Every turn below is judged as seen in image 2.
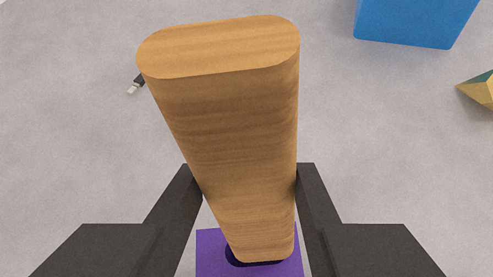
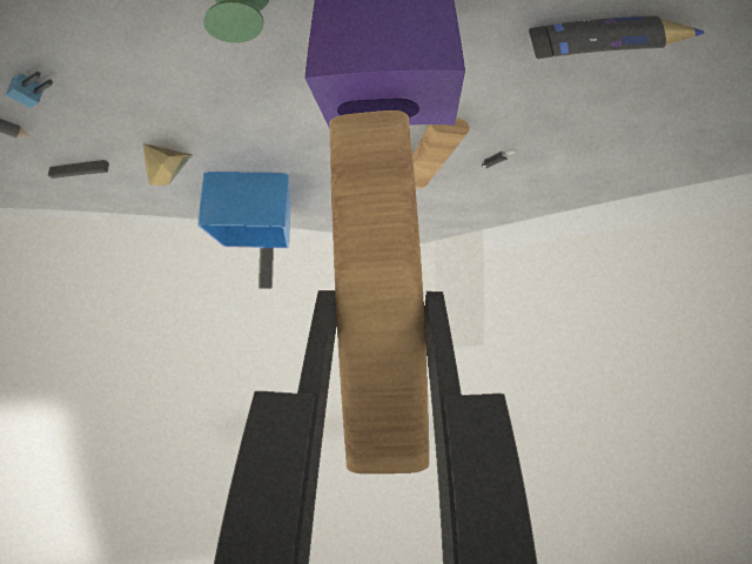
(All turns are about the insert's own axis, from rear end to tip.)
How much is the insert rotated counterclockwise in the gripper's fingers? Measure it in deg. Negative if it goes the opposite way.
4
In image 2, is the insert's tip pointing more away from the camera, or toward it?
away
